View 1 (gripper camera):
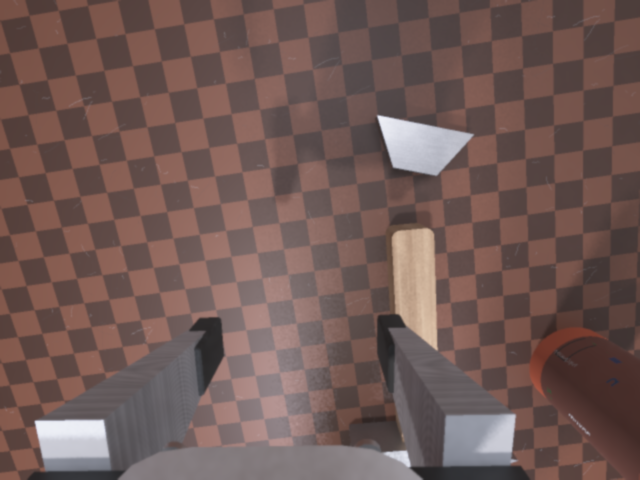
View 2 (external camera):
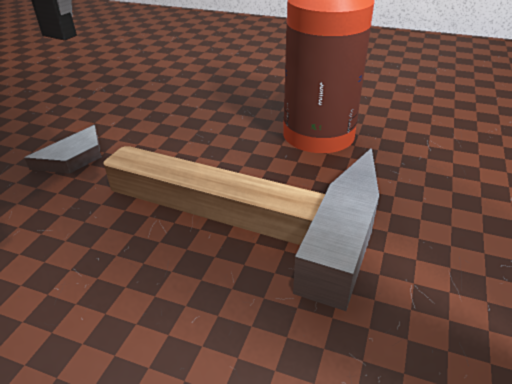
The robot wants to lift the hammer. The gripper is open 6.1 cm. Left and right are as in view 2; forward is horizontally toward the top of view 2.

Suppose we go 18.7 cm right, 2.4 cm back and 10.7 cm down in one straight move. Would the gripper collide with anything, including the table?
Yes.
